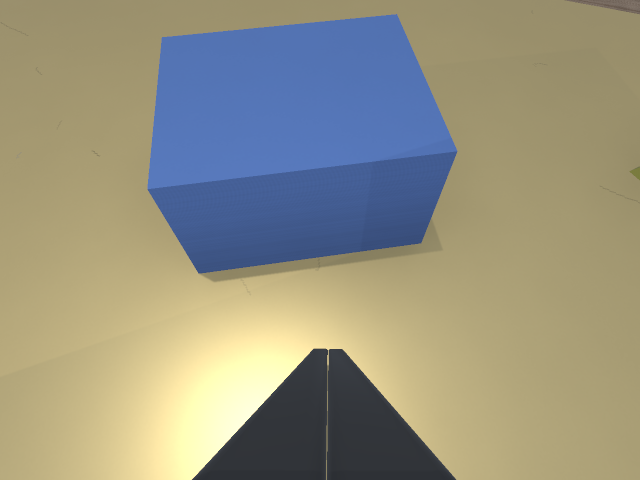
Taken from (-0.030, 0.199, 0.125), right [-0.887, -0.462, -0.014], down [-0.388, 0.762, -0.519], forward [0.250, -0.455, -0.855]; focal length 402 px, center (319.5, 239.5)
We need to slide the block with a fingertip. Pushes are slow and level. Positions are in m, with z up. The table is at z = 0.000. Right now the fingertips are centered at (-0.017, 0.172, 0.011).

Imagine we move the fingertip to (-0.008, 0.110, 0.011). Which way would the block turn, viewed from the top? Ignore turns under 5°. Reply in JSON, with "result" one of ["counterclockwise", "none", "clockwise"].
{"result": "counterclockwise"}

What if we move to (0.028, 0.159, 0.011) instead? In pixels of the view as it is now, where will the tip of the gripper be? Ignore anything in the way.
(224, 259)
